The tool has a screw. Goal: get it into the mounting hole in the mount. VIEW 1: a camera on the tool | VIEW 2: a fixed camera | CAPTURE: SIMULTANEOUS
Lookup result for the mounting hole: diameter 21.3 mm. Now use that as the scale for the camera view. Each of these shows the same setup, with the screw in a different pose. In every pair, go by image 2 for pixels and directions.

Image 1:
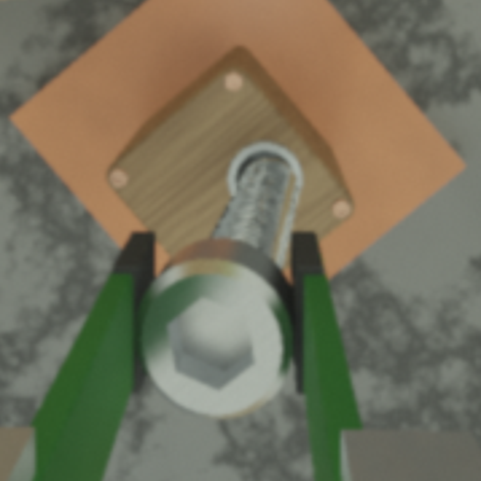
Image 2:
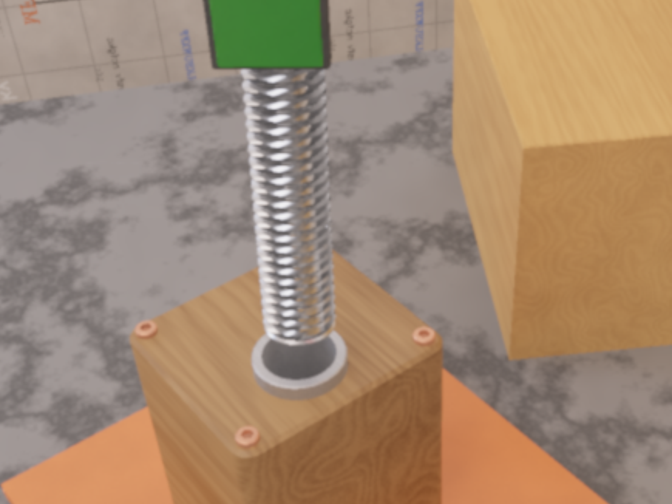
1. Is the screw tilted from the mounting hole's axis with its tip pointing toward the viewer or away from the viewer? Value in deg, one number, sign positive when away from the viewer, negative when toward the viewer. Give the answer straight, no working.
-7
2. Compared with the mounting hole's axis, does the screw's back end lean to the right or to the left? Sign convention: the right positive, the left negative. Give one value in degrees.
2
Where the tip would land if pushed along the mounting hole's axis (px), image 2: [303, 358]
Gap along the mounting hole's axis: 12.0 mm

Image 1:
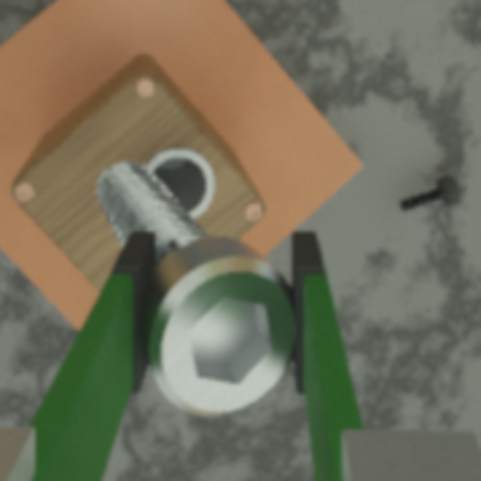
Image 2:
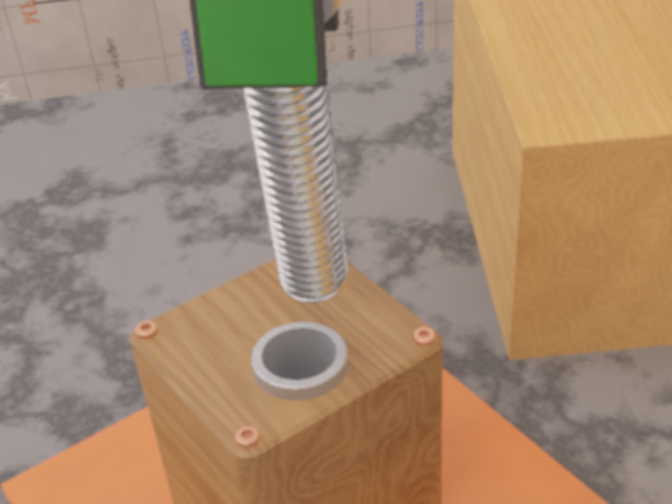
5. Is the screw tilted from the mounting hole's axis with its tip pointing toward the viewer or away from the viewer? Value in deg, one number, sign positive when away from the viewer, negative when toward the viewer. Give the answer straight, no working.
11
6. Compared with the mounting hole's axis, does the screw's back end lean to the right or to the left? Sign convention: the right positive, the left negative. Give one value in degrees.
-2
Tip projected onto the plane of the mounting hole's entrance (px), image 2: [317, 310]
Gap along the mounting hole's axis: 12.4 mm

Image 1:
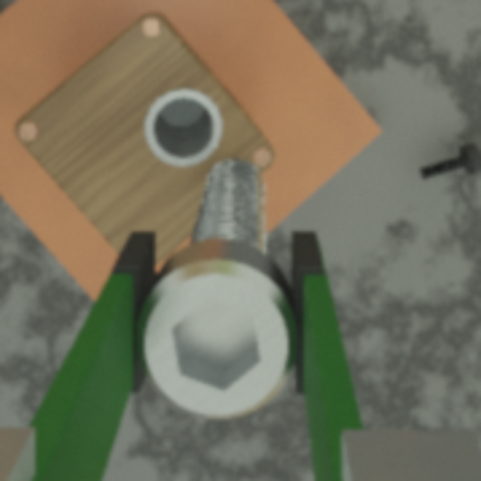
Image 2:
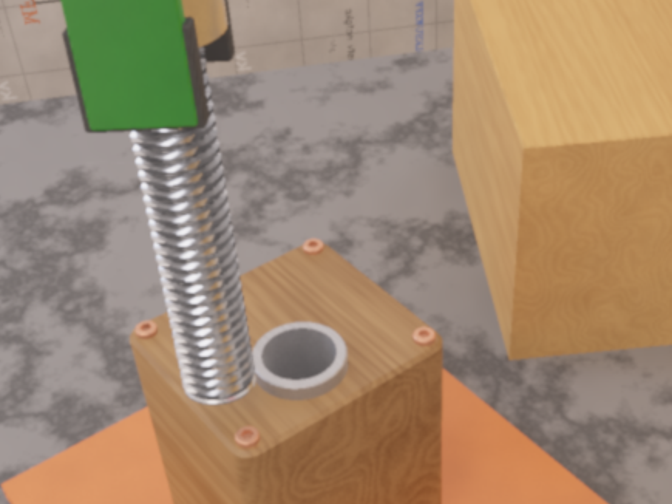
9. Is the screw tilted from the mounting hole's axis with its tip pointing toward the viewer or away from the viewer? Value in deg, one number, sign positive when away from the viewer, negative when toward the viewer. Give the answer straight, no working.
-7
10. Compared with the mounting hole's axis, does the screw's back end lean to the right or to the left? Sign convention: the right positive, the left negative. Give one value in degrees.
0
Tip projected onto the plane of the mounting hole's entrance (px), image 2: [223, 398]
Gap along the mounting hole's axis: 5.7 mm
